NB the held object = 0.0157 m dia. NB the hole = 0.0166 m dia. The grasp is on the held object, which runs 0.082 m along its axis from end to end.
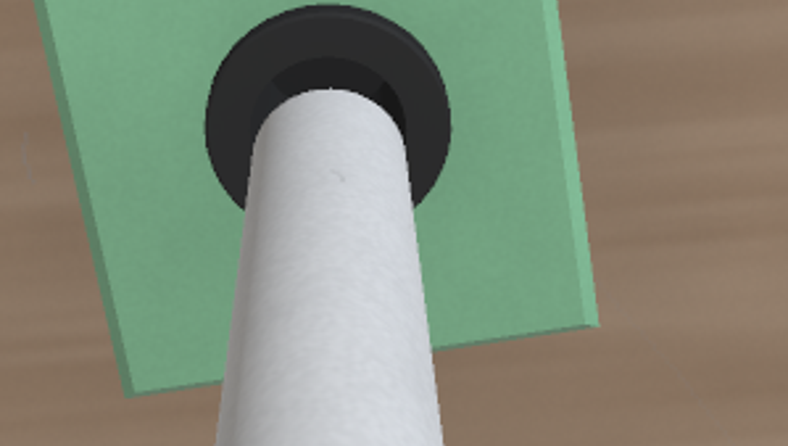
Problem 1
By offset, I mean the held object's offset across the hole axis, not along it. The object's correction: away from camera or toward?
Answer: Toward the camera.

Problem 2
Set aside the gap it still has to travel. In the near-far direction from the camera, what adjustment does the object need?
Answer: Move it nearer the camera.
